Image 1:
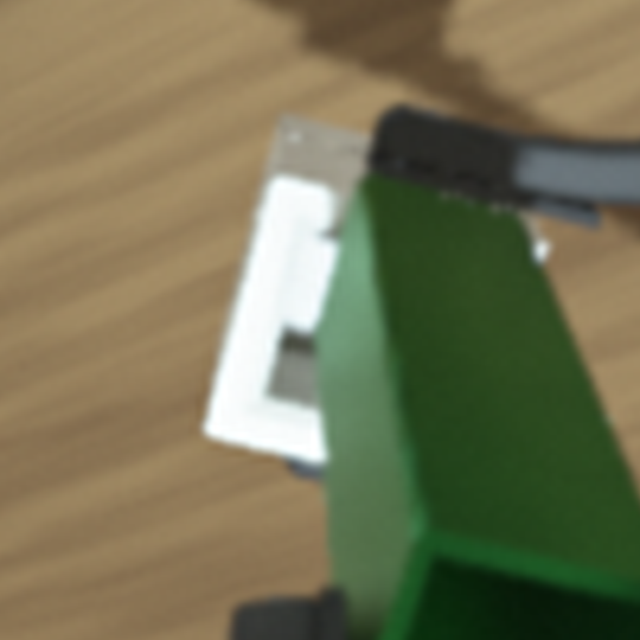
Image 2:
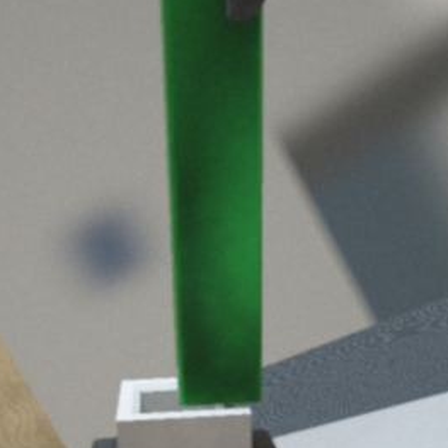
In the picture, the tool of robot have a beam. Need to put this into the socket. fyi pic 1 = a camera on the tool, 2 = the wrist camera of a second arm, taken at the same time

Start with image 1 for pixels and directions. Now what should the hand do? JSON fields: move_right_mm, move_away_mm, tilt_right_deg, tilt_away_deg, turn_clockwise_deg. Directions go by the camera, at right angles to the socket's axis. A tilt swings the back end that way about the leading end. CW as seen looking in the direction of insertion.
{"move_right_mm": -5.9, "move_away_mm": 7.8, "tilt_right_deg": -1, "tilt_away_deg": -1, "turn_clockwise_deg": -1}
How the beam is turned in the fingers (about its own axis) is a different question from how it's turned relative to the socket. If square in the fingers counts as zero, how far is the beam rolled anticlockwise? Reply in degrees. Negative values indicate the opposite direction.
-20
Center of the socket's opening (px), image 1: (374, 341)
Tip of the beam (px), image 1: (419, 275)
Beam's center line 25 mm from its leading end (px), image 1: (437, 352)
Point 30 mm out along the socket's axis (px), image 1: (382, 441)
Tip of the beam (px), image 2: (216, 390)
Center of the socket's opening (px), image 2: (179, 395)
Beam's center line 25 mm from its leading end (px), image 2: (214, 295)
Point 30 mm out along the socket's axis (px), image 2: (175, 281)
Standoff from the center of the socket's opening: 2 mm
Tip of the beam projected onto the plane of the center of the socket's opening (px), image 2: (216, 396)
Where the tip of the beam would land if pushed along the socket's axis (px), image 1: (419, 271)
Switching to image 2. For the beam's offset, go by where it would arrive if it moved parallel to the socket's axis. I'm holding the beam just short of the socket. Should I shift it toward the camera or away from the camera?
I should shift it away from the camera.
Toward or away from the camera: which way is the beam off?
Toward the camera
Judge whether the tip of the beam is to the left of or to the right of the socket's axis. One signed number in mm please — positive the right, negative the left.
10
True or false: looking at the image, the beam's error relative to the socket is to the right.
True
